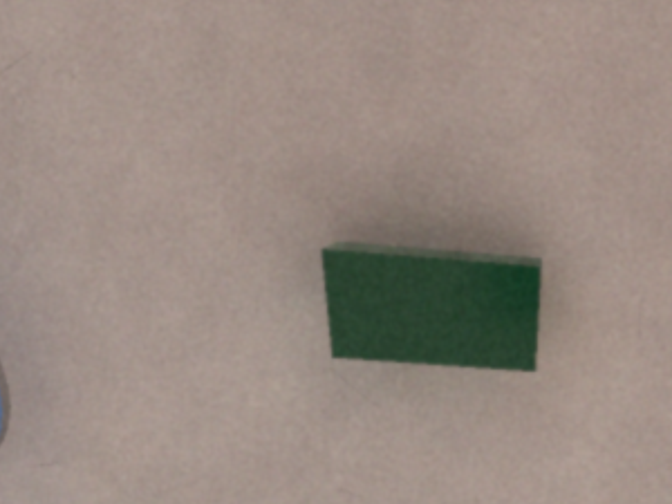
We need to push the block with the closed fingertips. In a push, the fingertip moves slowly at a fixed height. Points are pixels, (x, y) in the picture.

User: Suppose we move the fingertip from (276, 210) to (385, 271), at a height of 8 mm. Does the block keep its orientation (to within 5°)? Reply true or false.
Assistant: true
